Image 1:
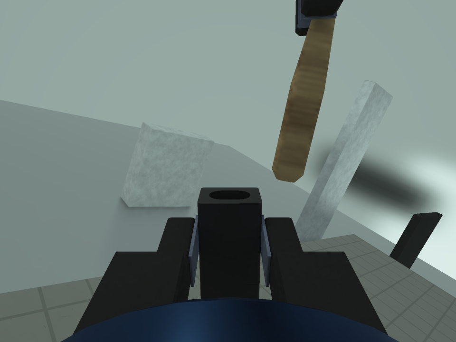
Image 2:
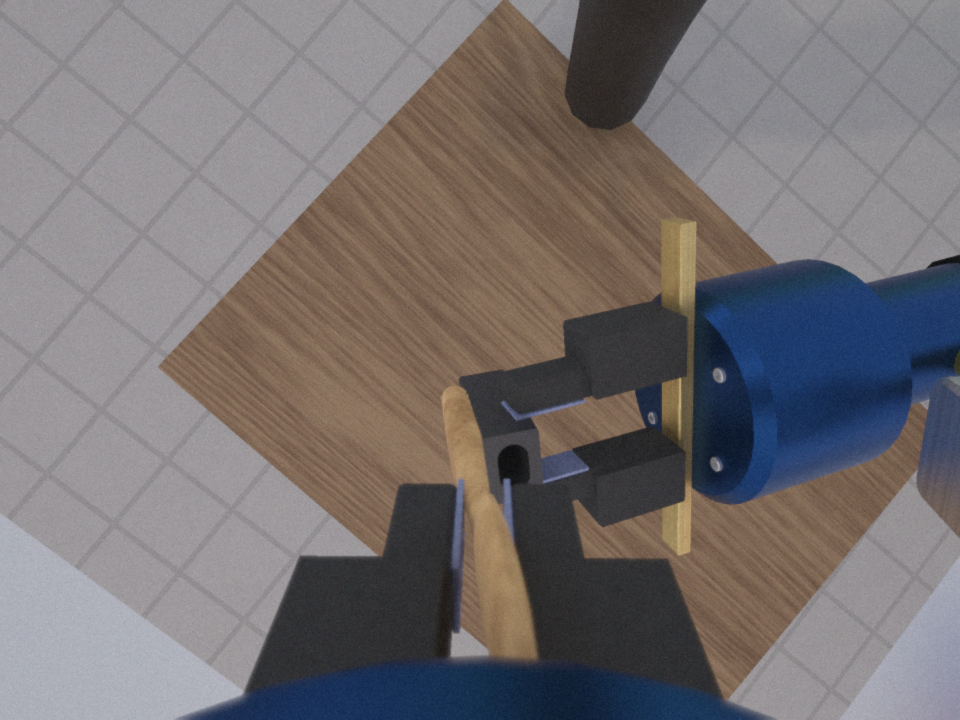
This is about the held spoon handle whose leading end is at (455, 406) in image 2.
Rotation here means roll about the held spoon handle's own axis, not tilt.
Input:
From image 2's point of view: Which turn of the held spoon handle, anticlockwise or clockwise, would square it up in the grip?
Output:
Clockwise

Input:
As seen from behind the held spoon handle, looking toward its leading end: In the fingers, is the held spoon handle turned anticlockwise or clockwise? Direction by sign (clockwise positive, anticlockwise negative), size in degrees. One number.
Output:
-6.1

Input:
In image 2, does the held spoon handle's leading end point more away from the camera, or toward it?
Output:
Away

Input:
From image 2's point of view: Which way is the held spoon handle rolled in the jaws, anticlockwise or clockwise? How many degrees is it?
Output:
6.1° anticlockwise
